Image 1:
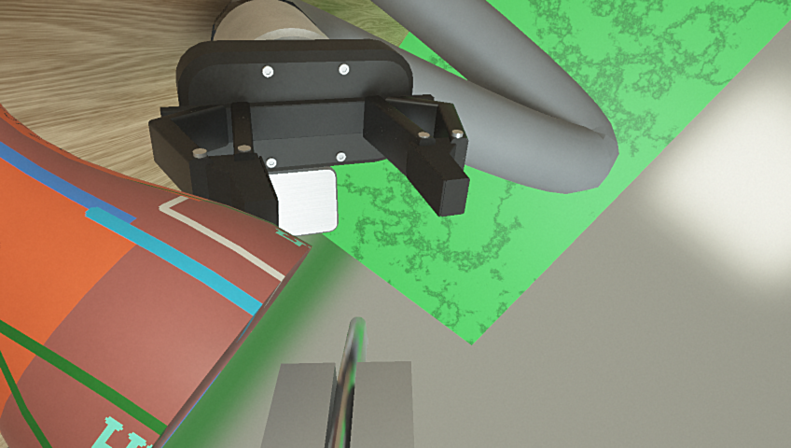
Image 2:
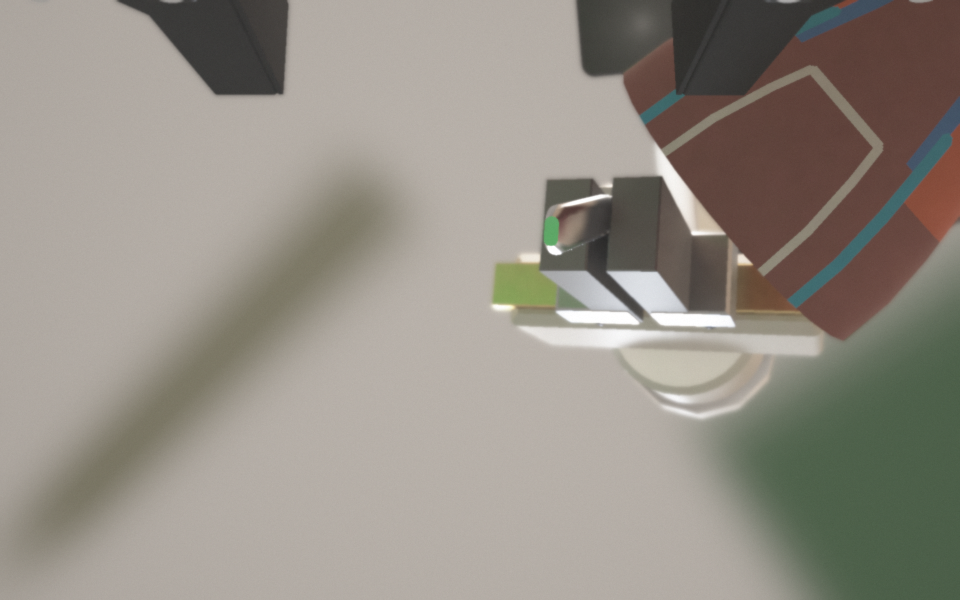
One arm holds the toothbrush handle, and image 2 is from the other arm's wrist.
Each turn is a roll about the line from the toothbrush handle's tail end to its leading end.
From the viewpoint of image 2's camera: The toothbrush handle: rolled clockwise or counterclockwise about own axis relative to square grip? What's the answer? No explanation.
Clockwise
